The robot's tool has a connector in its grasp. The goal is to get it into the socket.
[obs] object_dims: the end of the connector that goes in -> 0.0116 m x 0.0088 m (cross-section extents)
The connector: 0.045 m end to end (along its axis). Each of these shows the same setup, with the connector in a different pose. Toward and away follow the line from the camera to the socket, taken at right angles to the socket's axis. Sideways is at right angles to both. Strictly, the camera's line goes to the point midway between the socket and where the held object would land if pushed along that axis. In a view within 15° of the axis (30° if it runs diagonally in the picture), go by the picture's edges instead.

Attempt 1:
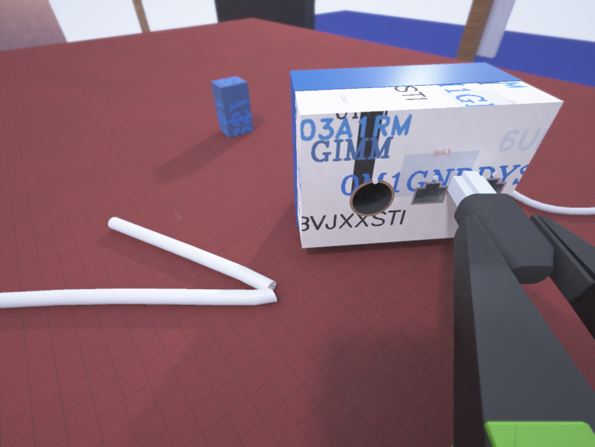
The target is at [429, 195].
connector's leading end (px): [464, 182]
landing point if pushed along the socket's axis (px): [463, 181]

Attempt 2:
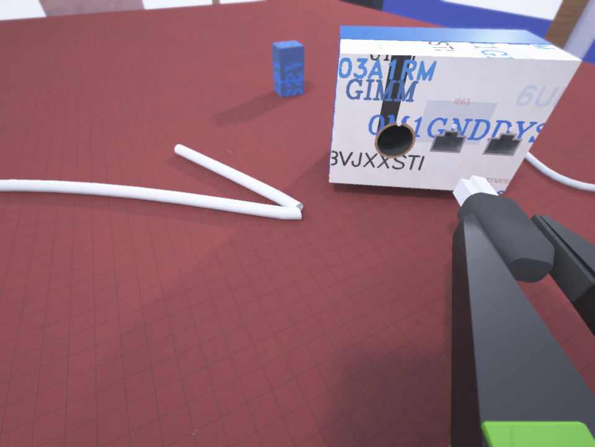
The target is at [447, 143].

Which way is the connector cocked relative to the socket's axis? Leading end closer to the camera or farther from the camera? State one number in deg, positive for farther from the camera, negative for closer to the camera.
4

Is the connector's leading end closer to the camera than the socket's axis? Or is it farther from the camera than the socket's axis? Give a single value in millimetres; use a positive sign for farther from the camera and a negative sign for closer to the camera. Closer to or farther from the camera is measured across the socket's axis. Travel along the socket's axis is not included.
5.0
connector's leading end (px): [470, 188]
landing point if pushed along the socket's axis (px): [452, 151]

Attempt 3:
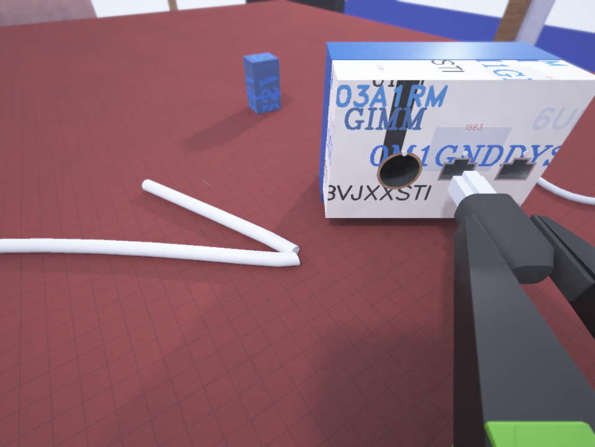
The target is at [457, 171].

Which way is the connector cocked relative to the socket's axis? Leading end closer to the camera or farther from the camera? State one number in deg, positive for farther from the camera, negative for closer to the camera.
0

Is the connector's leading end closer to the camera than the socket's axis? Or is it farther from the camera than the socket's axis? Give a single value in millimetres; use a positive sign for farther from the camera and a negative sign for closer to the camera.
0.0
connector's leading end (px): [464, 182]
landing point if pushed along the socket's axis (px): [457, 171]

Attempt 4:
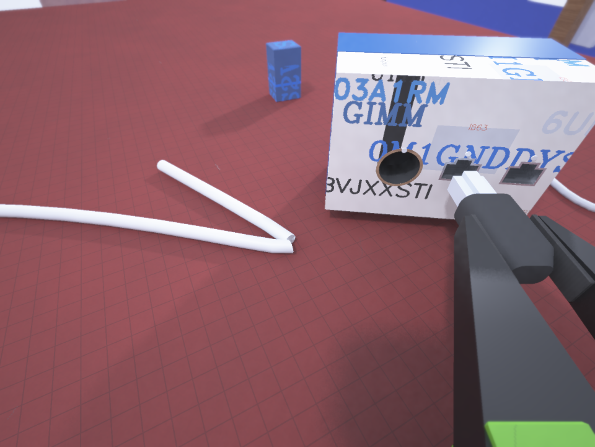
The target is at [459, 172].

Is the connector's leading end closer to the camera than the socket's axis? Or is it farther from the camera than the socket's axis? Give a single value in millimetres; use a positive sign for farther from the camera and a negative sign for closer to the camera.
1.9
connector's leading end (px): [464, 182]
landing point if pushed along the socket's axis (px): [461, 175]

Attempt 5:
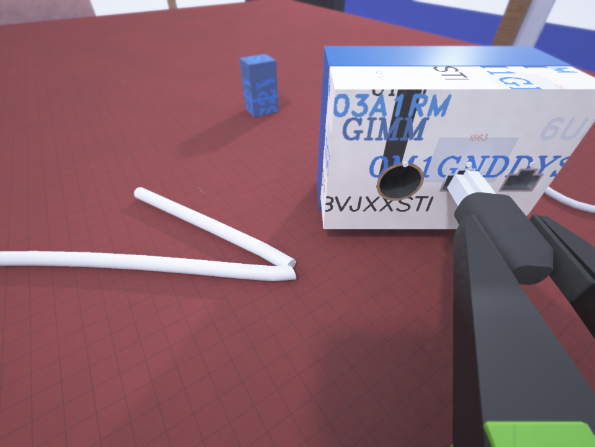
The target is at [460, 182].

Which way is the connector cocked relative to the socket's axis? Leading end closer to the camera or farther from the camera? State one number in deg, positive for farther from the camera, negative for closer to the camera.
0
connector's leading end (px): [464, 182]
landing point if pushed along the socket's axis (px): [464, 182]

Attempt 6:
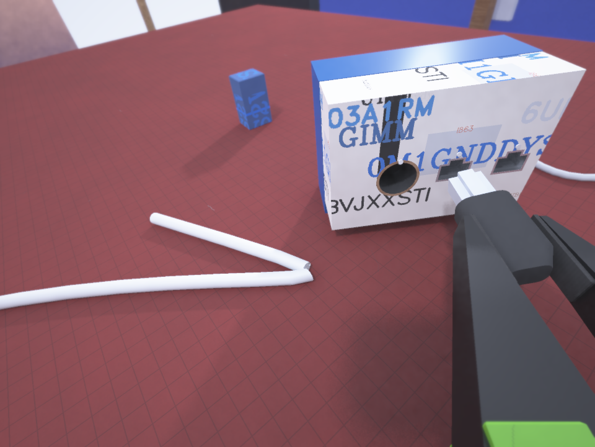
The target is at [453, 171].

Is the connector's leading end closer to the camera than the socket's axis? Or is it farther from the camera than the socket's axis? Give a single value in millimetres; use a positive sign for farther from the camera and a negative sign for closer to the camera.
-3.1
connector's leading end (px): [463, 181]
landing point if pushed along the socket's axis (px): [451, 166]

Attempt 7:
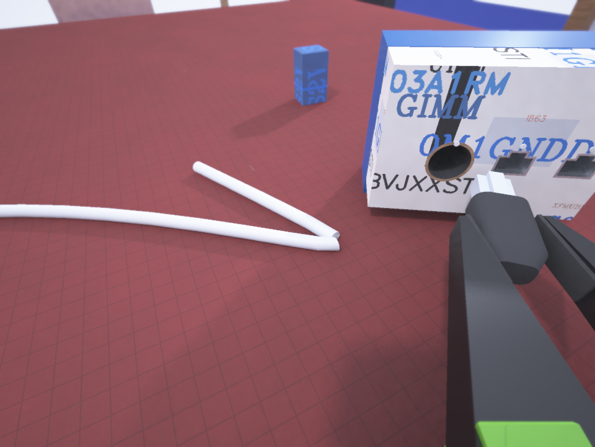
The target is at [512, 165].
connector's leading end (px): [489, 183]
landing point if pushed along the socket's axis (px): [483, 173]

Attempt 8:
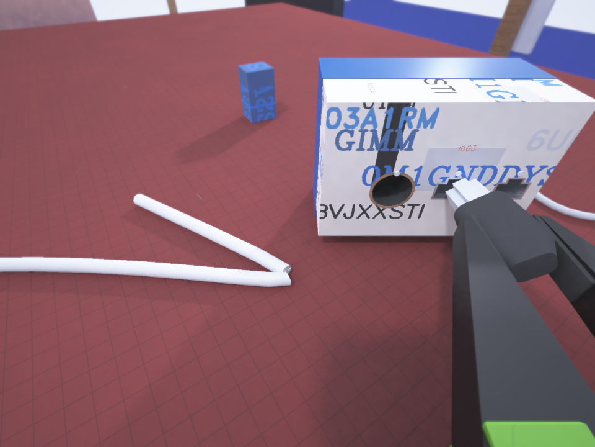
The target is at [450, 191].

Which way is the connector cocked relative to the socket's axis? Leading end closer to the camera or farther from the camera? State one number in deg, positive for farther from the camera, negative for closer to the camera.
7
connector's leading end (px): [461, 191]
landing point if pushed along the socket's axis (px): [460, 189]
